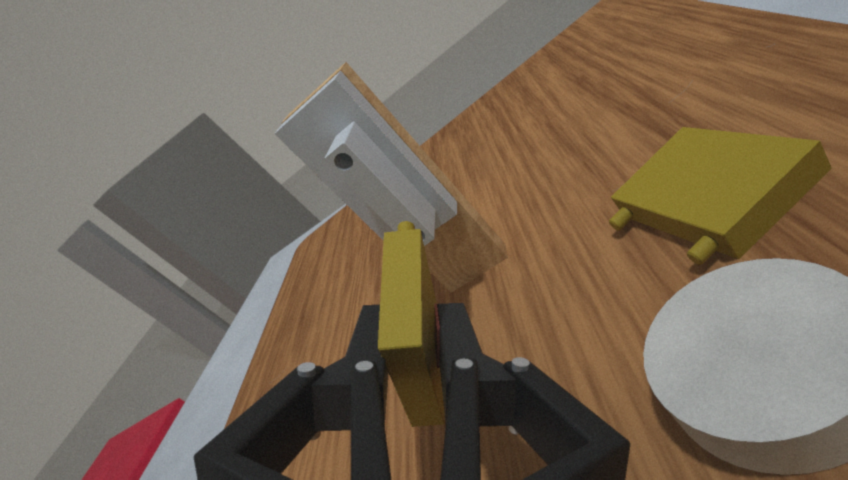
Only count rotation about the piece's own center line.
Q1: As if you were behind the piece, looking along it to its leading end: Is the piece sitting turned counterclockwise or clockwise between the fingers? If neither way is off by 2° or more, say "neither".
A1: counterclockwise
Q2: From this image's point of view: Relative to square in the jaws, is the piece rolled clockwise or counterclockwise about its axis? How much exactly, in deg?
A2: 9° counterclockwise
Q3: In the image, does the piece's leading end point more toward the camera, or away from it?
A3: away
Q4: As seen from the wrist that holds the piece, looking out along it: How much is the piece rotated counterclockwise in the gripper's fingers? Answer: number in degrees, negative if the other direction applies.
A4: +9
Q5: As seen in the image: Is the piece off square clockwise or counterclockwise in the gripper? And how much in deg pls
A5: 9° counterclockwise
